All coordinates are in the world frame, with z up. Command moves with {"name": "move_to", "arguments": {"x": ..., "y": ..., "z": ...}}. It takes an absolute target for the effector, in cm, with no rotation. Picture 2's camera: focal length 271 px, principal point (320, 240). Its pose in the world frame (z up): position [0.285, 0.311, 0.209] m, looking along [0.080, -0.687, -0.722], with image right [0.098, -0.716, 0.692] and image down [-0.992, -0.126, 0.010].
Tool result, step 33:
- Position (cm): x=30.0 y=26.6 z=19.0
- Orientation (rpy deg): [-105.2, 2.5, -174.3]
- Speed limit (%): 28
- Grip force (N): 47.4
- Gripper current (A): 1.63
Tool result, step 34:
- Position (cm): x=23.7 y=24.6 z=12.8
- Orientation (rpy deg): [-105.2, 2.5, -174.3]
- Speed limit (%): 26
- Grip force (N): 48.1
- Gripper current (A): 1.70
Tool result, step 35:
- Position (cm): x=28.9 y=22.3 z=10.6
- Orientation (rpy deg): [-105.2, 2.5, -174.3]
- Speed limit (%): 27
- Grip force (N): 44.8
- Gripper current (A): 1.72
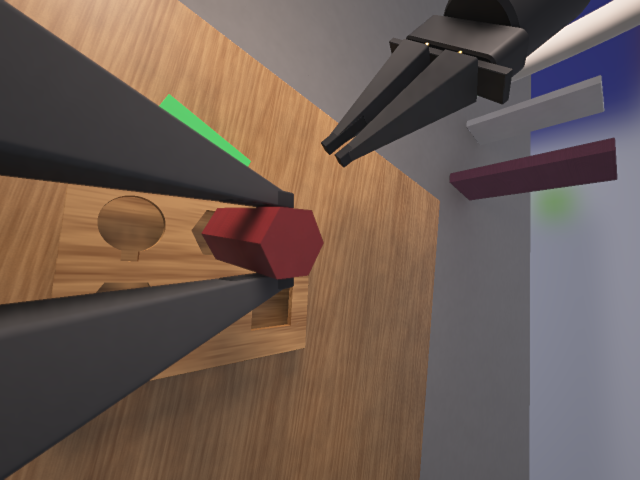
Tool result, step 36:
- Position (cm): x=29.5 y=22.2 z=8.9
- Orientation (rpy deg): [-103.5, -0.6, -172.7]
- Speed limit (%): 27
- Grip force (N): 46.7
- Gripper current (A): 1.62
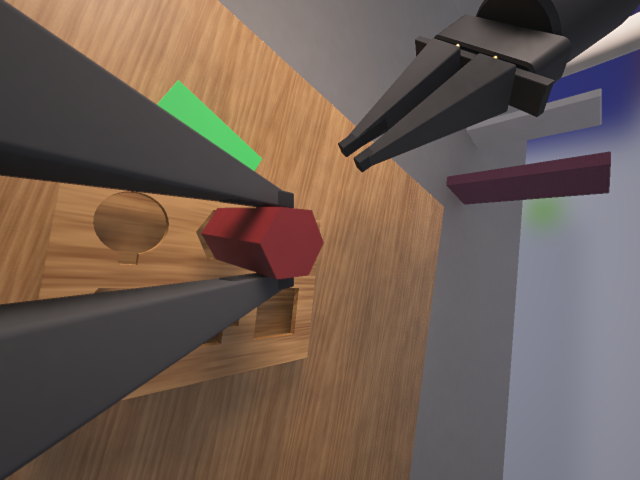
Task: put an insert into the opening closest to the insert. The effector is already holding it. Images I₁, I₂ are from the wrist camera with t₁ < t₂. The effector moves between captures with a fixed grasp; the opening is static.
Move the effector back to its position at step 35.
{"name": "move_to", "arguments": {"x": 28.9, "y": 22.3, "z": 10.6}}
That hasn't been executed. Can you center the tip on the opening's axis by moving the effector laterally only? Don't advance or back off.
{"name": "move_to", "arguments": {"x": 29.4, "y": 21.8, "z": 8.9}}
